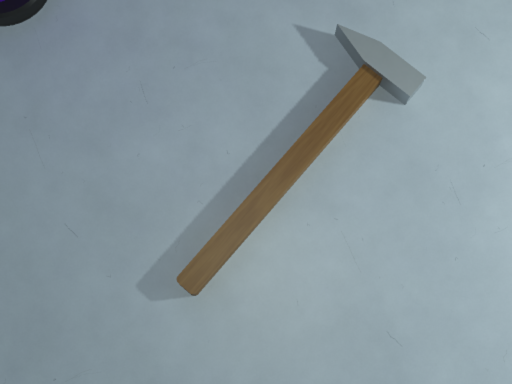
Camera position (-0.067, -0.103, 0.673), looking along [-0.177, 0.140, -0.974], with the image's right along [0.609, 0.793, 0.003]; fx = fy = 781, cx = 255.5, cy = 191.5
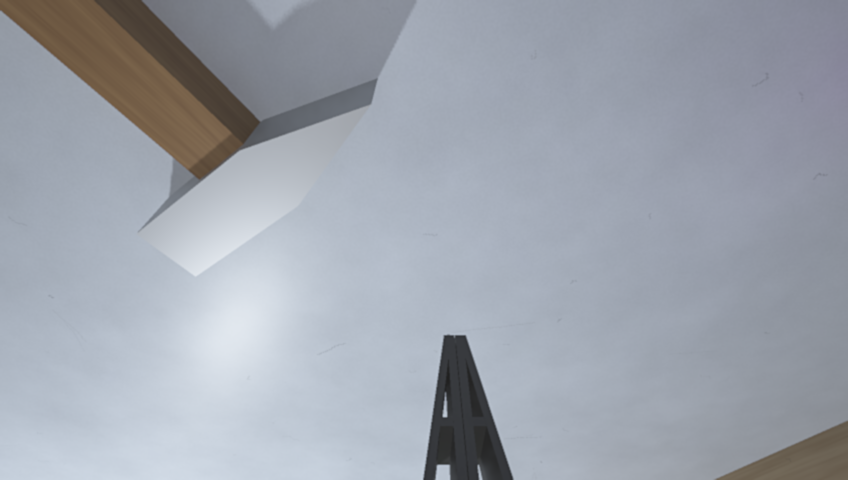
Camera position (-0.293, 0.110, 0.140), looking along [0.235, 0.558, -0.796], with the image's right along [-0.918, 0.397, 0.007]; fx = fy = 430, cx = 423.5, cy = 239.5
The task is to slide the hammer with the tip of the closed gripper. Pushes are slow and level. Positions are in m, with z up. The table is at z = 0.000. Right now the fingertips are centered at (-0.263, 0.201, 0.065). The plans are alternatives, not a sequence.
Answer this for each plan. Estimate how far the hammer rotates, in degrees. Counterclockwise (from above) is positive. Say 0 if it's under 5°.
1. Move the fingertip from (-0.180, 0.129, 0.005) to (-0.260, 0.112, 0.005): -49
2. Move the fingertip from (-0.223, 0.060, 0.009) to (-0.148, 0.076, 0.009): 38
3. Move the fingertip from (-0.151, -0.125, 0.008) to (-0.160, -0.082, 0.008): 0
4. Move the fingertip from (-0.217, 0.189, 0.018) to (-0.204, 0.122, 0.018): 0
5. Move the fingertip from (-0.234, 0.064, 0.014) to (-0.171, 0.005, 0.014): 11
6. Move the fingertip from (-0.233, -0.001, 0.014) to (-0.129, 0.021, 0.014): 27
